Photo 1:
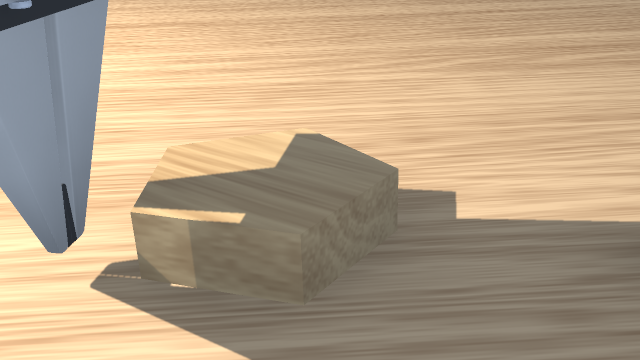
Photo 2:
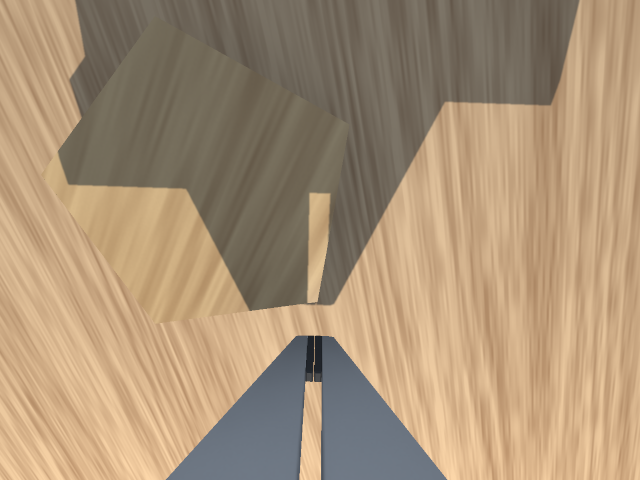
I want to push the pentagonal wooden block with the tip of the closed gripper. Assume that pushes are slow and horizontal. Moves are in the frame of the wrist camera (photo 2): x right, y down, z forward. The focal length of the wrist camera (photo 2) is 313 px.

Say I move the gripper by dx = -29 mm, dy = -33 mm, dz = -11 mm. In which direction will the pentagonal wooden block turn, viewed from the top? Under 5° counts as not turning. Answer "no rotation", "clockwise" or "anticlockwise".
clockwise
